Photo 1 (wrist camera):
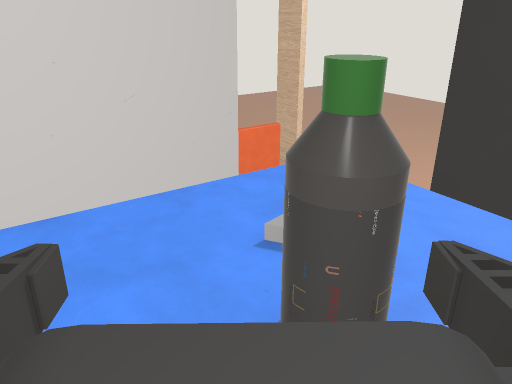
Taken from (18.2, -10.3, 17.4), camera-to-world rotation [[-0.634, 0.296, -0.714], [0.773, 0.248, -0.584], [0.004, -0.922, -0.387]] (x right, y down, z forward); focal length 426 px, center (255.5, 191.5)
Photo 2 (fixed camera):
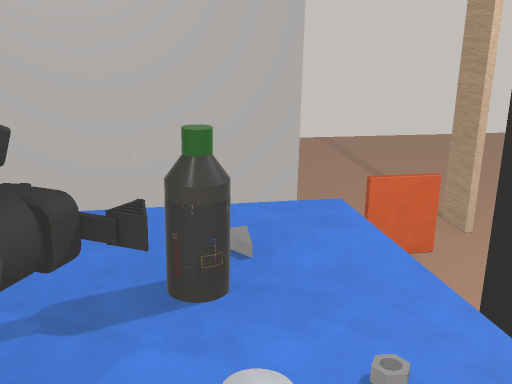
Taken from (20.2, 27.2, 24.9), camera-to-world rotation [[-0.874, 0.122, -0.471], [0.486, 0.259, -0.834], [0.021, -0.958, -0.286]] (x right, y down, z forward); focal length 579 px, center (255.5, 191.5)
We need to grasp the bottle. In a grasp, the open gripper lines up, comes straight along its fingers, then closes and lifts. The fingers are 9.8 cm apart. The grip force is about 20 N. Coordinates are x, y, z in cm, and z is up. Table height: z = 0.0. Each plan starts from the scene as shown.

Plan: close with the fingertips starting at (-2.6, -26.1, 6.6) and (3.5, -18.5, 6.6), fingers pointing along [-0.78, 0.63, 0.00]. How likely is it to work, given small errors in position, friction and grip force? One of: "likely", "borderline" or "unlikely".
unlikely

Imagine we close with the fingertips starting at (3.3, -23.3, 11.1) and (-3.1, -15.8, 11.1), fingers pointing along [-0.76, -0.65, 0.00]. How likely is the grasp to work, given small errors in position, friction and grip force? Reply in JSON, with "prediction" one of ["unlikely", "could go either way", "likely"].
{"prediction": "likely"}

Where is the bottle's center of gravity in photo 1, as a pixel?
(339, 236)
